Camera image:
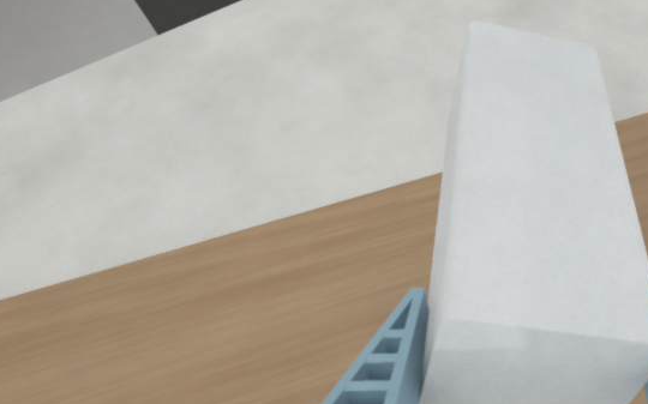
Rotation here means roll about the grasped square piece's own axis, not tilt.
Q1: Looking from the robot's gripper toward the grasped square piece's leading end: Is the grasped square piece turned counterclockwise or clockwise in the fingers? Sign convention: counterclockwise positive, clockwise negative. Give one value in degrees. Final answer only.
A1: -16

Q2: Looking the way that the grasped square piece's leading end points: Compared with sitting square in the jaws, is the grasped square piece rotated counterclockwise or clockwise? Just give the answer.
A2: Clockwise

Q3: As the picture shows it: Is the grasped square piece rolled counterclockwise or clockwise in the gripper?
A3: Clockwise

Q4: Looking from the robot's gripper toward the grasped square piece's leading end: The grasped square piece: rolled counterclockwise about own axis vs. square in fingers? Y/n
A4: No
